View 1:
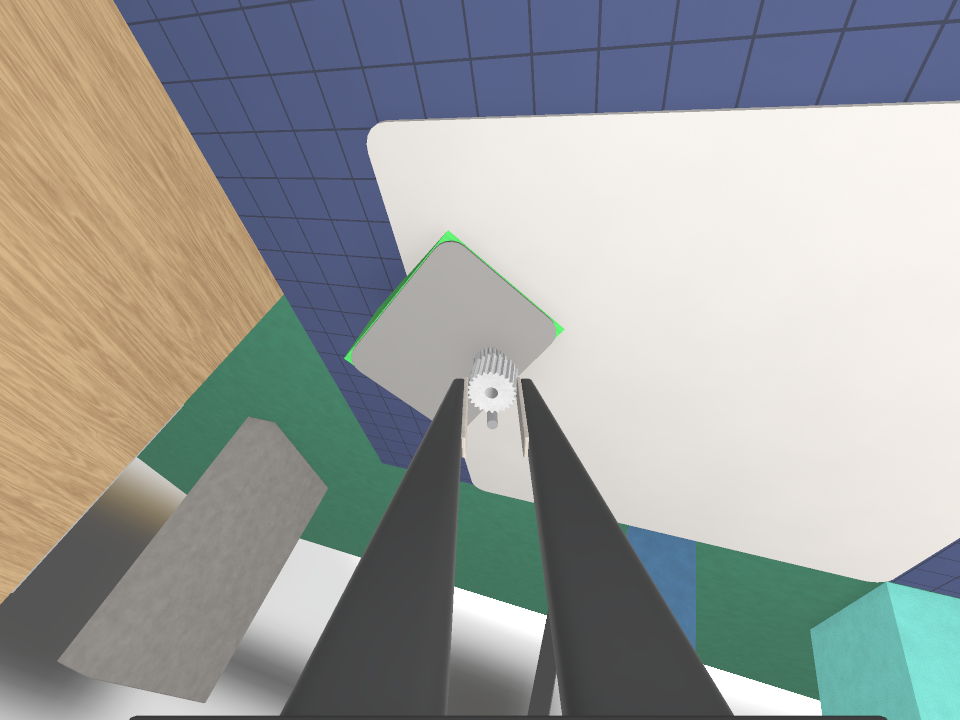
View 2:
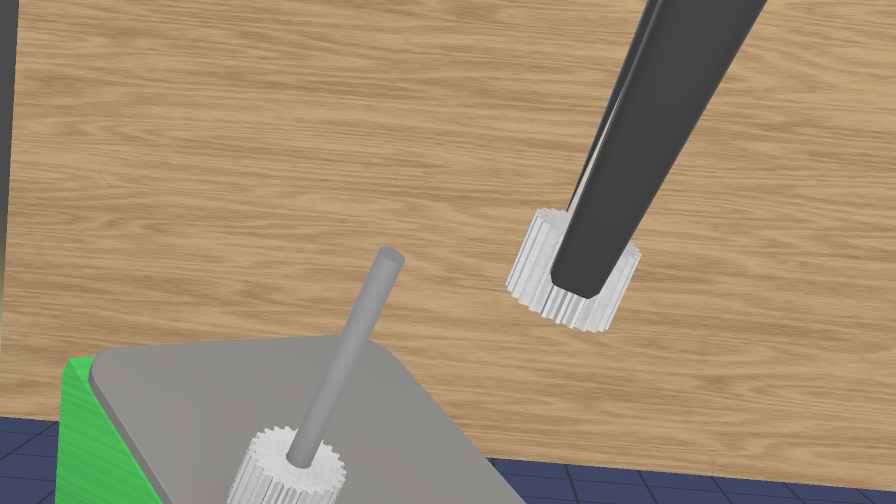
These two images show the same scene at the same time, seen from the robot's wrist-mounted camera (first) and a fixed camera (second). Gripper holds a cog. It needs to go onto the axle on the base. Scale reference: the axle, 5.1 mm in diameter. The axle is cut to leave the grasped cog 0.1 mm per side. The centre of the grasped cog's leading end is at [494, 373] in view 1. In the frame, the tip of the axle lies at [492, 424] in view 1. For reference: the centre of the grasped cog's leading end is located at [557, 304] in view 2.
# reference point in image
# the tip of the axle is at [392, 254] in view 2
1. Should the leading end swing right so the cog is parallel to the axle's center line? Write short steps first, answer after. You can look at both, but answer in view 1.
Leading end at [494, 373]
10 mm back along its center line: [492, 386]
If it were straight, that would be at [495, 385]
The difference has a component of 3.0 px left
At about 2.47 px/mm, that's 3.0 / 2.47 = 1.2 mm
Its rear end leans asin(1.2 / 10) = 7° that way, so its leading end points right
Final answer: No
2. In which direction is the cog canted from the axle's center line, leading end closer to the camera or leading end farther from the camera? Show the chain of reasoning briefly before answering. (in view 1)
If it were straight, the cog would be seen about 29° from end-on
It's seen about 33° from end-on
Its rear end leans 33 - 29 = 4° farther from the camera, so its leading end points closer to the camera
Final answer: Closer
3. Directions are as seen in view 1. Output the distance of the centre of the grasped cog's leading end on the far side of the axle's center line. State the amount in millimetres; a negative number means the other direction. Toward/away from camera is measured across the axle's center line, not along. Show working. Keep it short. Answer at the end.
View 1: leading end at [494, 373], axle at [492, 424]
View 2: leading end at [557, 304], axle at [392, 254]
Let g be the gap along the axis, d the offset away from view 1's camera, and s the offset to the right in view 1
s ≈ 2.0 mm
In view 1 it looks -21.4 mm out along the axis: 0.59 g + 0.81 d - 0.01 s = -21.4
In view 2 it looks 4.1 mm out along the axis: 0.91 g - 0.42 s = 4.1
Solving: g = 5.4 mm, d = -30.3 mm
Final answer: -30.3
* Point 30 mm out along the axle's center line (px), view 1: [494, 468]
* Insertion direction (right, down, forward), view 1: [0.00, -0.46, 0.89]
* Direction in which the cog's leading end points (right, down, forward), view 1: [0.12, -0.51, 0.85]
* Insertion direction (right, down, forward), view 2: [-0.39, 0.82, 0.40]
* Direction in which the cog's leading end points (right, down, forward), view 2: [-0.36, 0.89, 0.29]
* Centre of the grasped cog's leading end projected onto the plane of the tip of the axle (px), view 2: [544, 328]
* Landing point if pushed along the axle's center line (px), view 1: [494, 367]
